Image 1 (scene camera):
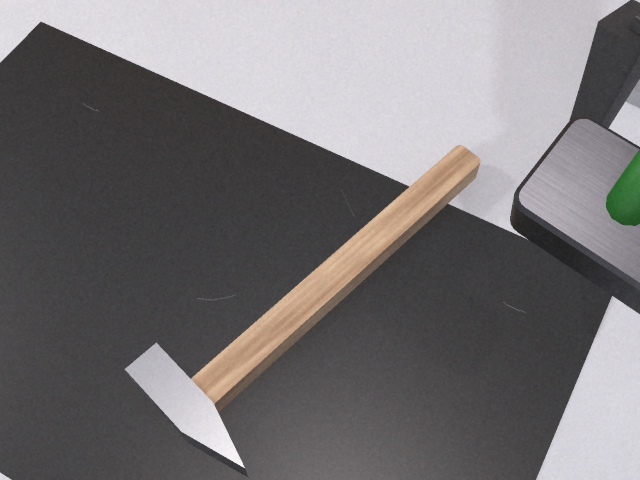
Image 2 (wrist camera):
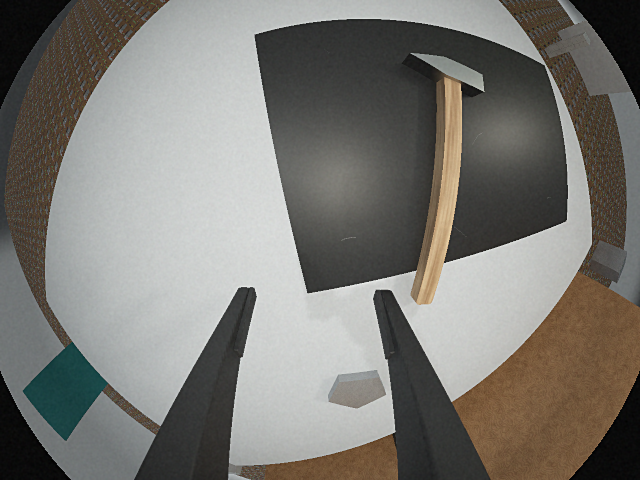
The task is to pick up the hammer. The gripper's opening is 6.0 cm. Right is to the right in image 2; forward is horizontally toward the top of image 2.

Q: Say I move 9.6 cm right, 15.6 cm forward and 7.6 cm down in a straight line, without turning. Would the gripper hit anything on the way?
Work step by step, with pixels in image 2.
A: Path of the gripper's tip: (314, 294) to (424, 78)
Height above the table: 8.0 cm to 0.4 cm
After 16.7 cm, a finger hits the hammer at (447, 106).
Answer: Yes
